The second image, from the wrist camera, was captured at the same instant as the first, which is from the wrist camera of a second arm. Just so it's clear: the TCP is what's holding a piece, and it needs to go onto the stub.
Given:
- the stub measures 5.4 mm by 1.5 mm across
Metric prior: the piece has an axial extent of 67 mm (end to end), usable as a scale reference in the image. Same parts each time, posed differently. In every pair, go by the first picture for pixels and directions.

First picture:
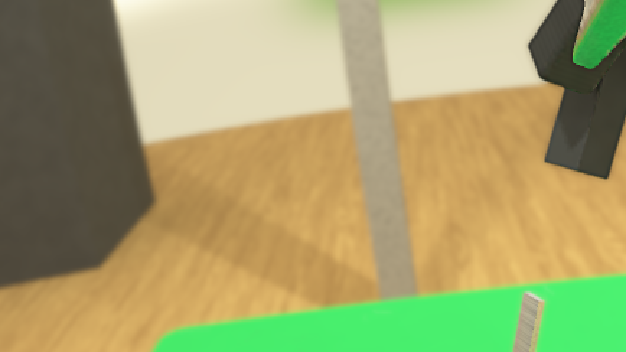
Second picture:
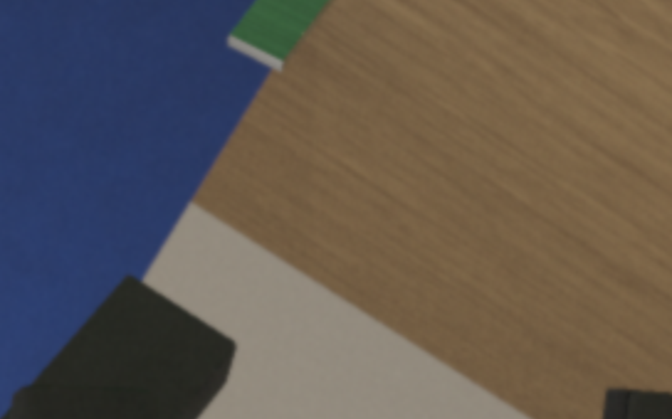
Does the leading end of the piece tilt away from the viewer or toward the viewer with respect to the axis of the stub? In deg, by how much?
toward, 5.9 deg
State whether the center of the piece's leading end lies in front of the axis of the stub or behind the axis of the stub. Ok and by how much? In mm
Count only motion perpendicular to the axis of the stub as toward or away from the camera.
in front, 8 mm
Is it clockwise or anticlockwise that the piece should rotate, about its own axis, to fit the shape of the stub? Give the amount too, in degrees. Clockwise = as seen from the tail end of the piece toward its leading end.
anticlockwise, 2.6 deg
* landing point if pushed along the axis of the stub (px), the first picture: (548, 311)

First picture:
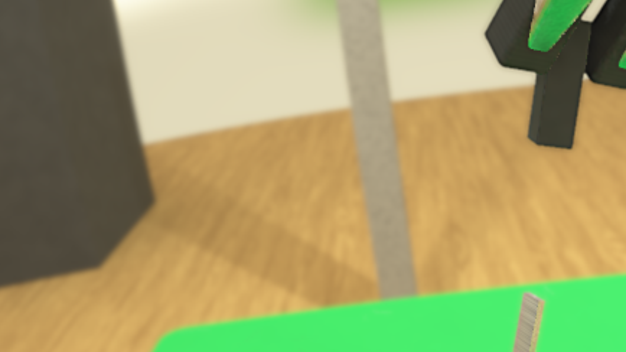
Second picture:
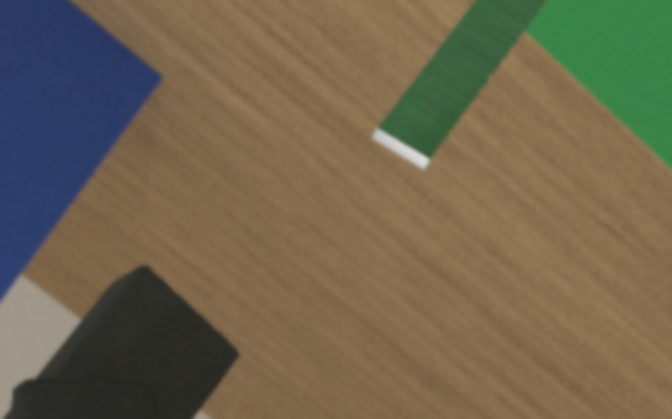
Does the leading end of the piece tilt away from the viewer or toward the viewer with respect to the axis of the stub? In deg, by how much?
away, 1.5 deg
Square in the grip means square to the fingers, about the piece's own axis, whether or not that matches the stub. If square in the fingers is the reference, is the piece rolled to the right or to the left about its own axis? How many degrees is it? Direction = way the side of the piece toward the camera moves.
left, 22.9 deg
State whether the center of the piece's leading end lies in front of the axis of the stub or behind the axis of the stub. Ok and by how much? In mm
behind, 6 mm
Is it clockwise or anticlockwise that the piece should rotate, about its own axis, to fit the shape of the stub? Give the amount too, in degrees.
anticlockwise, 22.4 deg
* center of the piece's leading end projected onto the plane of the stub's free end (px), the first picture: (523, 286)

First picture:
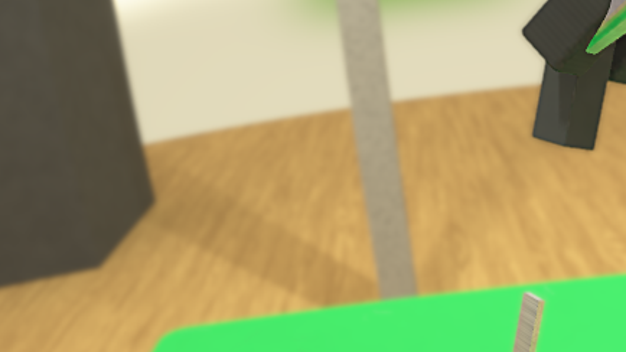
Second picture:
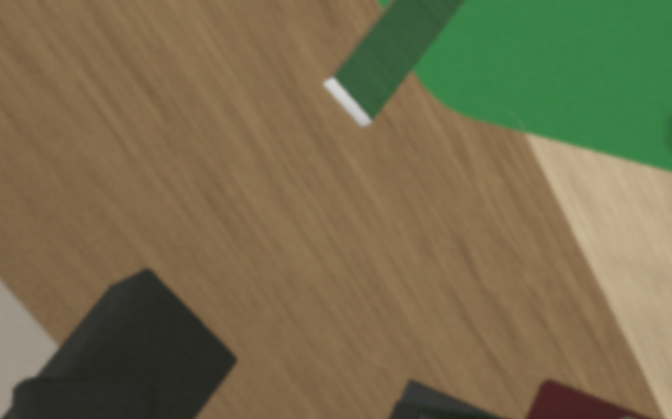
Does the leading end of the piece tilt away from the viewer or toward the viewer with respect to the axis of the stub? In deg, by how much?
toward, 0.1 deg
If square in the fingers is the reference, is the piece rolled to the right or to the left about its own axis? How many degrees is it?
left, 26.4 deg
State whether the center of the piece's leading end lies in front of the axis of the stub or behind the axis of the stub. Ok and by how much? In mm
0 mm
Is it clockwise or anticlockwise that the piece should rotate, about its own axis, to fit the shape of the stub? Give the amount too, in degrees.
0.0 deg
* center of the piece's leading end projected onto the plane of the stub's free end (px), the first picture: (533, 296)
